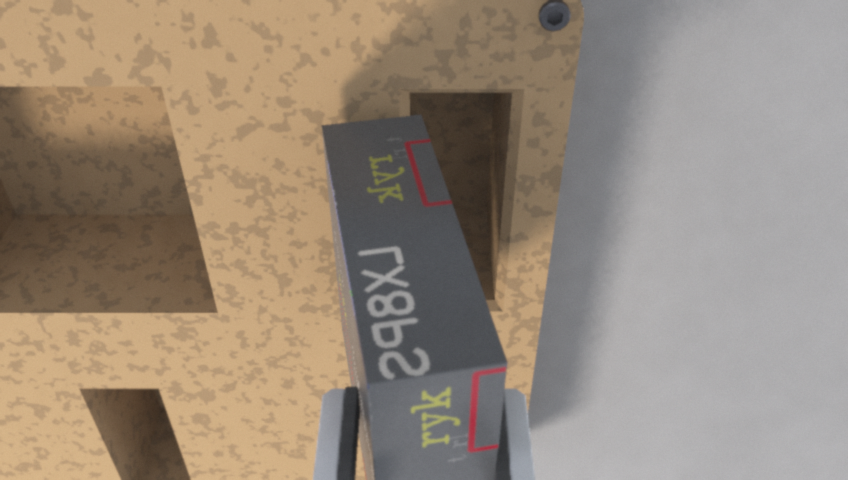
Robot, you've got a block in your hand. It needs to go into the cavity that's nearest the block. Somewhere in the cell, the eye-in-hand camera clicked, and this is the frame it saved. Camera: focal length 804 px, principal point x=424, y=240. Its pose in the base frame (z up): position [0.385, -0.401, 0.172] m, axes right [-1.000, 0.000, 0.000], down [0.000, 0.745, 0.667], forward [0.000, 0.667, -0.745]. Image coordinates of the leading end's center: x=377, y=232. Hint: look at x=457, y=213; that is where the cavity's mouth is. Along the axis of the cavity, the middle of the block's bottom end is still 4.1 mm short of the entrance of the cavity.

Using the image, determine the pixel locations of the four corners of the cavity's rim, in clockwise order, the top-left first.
x=409, y=97, x=513, y=97, x=495, y=305, x=412, y=305

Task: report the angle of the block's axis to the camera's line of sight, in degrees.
42

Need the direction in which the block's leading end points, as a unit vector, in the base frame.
[0.19, 0.00, -0.98]

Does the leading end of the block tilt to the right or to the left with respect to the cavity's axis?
Left

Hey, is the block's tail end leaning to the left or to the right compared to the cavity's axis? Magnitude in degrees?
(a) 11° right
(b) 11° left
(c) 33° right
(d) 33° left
a

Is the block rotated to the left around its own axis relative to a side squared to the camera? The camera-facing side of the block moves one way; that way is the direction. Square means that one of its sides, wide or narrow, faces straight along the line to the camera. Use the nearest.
No

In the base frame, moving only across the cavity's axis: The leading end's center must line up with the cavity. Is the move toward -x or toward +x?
-x

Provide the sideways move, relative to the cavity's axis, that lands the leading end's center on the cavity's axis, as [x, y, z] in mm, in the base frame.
[-17.1, -1.8, 0.0]

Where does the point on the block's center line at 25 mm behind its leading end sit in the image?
x=396, y=316

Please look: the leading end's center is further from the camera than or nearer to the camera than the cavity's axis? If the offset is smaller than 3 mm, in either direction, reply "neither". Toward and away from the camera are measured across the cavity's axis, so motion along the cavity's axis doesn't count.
neither

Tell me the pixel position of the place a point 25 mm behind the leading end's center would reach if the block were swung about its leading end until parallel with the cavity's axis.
x=371, y=318

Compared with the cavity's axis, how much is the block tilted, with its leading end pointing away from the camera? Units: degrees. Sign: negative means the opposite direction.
0

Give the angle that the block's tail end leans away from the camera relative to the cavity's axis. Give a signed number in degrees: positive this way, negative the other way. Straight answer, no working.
0

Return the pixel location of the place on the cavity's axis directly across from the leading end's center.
x=457, y=225

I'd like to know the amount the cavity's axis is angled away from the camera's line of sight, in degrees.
40

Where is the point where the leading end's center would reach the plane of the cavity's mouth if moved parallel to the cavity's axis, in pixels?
x=378, y=220

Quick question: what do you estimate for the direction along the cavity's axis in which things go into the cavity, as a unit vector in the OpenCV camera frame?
[0.00, -0.67, 0.74]

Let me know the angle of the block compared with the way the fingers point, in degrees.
11
